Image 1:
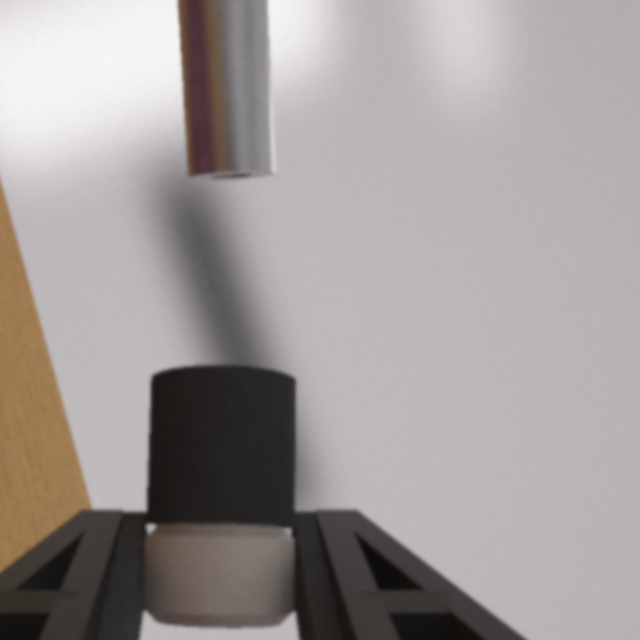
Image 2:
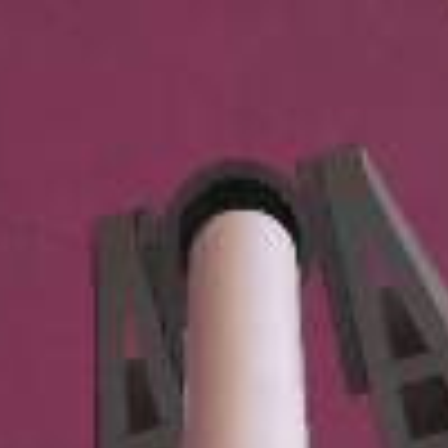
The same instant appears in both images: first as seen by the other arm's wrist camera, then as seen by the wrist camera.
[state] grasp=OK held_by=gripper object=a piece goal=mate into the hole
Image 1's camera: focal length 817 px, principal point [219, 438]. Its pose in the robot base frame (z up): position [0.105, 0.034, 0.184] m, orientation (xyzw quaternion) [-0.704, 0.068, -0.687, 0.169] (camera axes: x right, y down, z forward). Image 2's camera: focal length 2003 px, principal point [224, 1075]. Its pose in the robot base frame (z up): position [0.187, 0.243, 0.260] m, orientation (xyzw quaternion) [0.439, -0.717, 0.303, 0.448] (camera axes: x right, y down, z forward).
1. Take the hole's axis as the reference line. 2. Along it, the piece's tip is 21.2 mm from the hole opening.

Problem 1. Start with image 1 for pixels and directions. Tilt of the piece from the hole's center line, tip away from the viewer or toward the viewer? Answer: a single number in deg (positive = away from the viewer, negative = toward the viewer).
+20

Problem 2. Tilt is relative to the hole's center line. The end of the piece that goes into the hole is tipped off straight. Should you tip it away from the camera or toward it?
toward

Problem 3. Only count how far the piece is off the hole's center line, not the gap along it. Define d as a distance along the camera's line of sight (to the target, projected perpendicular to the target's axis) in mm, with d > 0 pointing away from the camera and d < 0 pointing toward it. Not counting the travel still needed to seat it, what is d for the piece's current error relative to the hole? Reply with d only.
-1.5

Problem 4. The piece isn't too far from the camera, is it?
No, it isn't.
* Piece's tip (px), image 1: [231, 176]
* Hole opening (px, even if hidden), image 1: [223, 380]
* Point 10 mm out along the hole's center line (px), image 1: [225, 285]
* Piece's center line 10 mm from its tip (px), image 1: [226, 72]
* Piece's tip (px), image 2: [242, 264]
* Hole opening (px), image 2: [237, 244]
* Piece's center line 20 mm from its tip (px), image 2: [243, 367]
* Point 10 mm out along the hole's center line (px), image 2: [235, 245]
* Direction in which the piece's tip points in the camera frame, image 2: [0.00, -0.69, 0.72]
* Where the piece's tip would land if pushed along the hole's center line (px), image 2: [245, 260]
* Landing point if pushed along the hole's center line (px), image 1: [227, 377]

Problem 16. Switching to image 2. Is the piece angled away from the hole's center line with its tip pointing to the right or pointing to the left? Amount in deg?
Left, 1°

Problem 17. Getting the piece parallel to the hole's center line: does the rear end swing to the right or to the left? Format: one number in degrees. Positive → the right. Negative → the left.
-1
